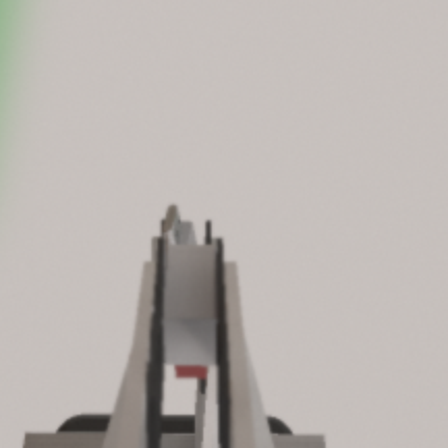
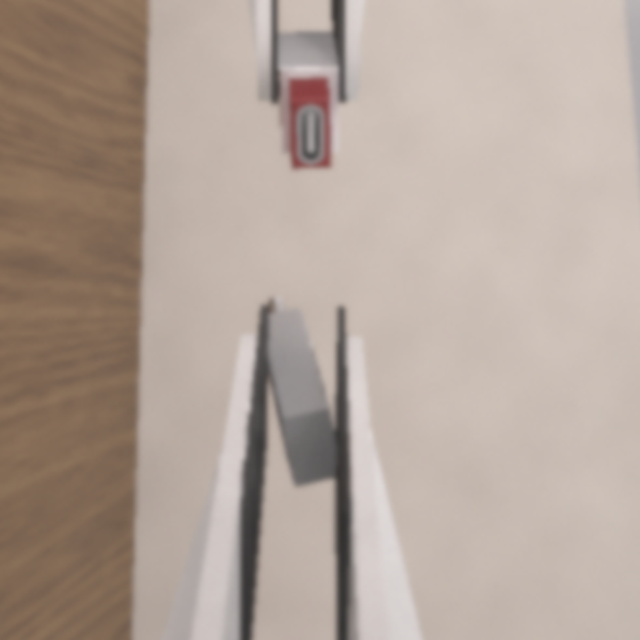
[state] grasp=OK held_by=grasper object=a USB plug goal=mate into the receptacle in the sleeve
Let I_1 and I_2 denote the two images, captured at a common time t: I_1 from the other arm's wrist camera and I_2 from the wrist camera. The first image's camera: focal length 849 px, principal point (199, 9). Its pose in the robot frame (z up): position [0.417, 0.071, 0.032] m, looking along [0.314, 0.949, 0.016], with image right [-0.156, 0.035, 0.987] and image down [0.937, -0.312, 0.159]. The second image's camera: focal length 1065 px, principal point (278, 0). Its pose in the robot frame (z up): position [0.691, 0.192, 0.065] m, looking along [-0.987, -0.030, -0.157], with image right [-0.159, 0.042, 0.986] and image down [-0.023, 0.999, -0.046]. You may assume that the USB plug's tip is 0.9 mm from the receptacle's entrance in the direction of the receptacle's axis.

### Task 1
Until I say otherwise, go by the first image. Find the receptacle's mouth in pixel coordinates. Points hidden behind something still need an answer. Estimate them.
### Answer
(192, 349)

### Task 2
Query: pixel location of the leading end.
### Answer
(170, 217)

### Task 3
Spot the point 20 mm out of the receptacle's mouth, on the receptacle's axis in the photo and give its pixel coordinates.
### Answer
(193, 399)

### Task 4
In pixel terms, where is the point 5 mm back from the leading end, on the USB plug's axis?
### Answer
(173, 232)

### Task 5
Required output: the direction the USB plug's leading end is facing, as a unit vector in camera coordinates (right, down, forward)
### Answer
[-0.14, -0.82, -0.55]

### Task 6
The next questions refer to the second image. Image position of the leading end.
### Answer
(278, 317)

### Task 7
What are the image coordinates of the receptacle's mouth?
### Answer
(310, 134)

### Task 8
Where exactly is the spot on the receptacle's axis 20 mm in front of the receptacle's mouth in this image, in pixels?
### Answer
(316, 203)

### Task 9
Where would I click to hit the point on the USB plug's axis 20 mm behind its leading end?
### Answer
(297, 392)

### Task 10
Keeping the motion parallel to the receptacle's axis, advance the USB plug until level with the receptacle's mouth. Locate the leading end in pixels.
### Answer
(278, 314)

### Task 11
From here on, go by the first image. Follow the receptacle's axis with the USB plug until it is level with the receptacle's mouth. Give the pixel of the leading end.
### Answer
(170, 215)

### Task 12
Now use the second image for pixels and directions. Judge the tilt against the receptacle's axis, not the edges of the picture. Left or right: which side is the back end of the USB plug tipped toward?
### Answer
Right

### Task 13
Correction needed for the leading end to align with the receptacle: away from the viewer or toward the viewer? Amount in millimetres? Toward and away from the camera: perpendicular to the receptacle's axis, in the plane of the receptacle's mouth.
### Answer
31.9 mm toward

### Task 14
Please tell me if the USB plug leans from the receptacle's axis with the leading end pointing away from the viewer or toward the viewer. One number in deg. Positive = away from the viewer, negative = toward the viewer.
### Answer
+5

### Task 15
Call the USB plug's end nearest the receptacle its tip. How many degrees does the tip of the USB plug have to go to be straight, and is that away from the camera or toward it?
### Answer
5°, toward the camera

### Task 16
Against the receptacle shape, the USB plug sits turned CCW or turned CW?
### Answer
CCW

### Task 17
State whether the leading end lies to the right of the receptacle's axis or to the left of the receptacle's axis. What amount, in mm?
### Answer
6.1 mm left

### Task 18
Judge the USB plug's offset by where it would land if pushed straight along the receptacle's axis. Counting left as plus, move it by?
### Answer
-6.1 mm
